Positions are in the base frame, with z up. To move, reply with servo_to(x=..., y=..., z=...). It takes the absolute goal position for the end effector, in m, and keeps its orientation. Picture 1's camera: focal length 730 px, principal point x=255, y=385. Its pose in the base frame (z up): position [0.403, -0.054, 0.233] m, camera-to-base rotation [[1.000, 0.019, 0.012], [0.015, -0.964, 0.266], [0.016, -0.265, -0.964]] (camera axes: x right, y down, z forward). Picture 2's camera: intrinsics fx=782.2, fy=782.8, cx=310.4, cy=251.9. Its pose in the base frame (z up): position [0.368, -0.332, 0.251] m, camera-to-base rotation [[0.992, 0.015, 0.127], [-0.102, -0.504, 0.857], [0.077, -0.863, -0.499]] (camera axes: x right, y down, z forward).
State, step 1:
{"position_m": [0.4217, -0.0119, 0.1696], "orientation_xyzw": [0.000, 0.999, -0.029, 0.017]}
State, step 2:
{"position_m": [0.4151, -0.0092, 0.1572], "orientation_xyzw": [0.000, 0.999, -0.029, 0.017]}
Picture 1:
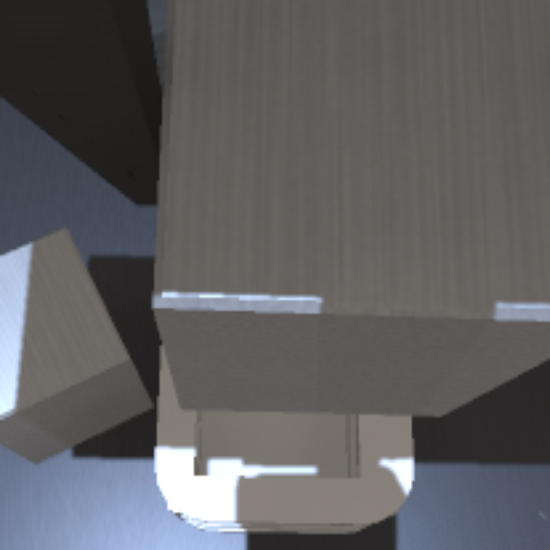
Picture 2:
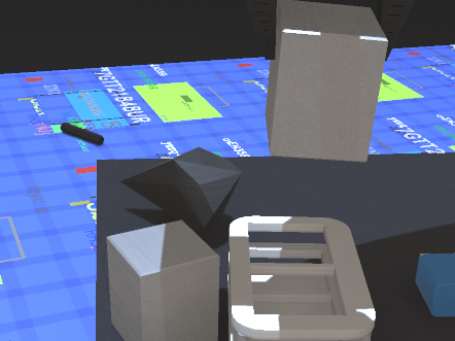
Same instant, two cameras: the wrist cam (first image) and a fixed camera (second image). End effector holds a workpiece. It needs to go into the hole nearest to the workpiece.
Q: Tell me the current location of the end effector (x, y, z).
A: [0.4151, -0.0092, 0.1572]
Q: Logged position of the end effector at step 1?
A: [0.4217, -0.0119, 0.1696]
